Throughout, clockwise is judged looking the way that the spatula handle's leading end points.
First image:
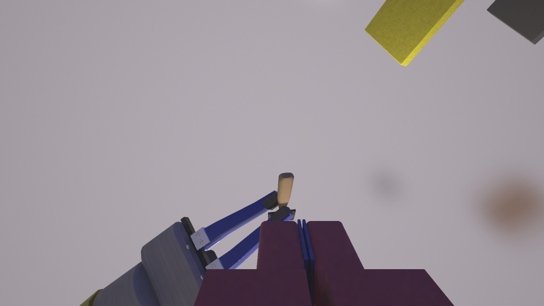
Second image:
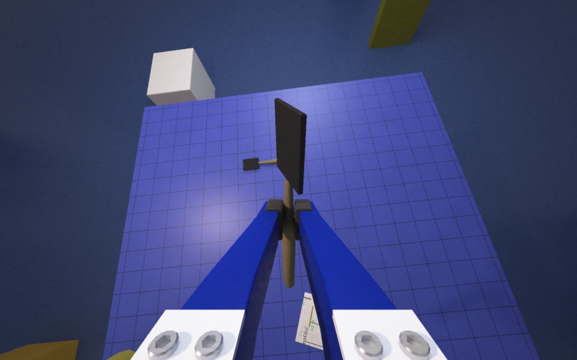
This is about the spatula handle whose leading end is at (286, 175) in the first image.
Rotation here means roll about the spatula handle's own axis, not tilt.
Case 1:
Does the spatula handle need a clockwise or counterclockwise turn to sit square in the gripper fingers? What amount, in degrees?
23° clockwise
